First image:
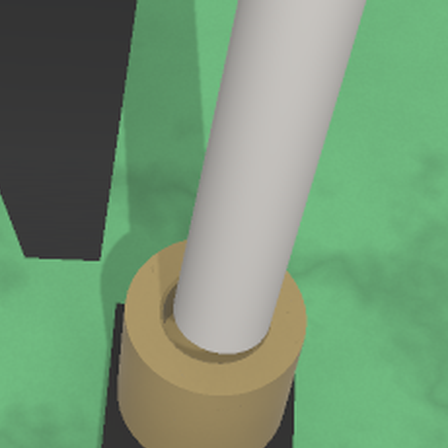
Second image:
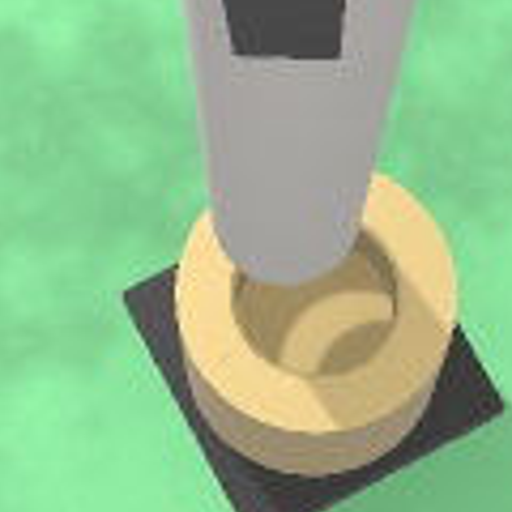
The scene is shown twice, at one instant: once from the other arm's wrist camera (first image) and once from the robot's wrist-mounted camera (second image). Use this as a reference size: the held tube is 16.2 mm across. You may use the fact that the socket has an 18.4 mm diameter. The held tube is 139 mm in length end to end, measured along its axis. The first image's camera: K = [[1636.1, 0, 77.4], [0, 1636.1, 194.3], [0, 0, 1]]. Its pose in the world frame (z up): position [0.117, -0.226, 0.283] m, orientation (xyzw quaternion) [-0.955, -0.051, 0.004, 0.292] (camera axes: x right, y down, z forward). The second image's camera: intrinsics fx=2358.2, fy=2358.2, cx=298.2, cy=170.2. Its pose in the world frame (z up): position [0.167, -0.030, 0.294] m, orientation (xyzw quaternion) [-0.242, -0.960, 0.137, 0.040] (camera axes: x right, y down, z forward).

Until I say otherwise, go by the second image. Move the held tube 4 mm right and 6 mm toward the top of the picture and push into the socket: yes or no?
No. That move goes the wrong way. Tilt the held tube's rear end 6° toward the top of the picture, pivoting on its bottom. Move the held tube 4 mm right and 6 mm toward the bottom of the picture. Then guide it straight in.
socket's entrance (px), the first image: [215, 313]
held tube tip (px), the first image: [222, 312]
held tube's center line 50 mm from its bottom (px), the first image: [273, 110]
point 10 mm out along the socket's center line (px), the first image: [221, 284]
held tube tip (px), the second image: [285, 211]
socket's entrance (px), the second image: [316, 293]
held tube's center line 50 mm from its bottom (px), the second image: [291, 115]
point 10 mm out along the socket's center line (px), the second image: [318, 271]
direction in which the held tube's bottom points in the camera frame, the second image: [-0.01, 0.18, 0.98]
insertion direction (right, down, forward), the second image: [-0.01, 0.28, 0.96]
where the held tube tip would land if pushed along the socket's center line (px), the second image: [285, 240]
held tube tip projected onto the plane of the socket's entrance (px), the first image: [214, 349]
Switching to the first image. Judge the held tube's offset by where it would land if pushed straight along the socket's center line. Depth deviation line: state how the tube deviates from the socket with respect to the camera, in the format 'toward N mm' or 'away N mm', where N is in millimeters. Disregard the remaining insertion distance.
toward 7 mm
